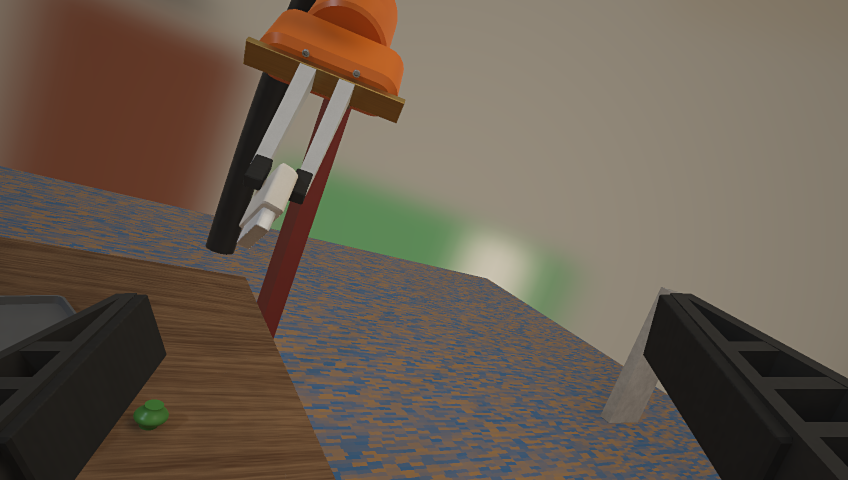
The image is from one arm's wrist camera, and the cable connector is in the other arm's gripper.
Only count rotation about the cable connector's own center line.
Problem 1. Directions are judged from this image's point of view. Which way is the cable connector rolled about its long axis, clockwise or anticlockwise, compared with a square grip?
Clockwise
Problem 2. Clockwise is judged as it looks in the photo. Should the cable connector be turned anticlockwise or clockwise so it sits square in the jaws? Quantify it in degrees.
Anticlockwise, 20.6°
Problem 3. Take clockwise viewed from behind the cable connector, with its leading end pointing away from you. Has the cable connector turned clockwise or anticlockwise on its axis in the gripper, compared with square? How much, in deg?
Anticlockwise, 20.6°
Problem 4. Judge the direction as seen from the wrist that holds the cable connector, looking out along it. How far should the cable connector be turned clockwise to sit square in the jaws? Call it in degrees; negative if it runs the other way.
20.6
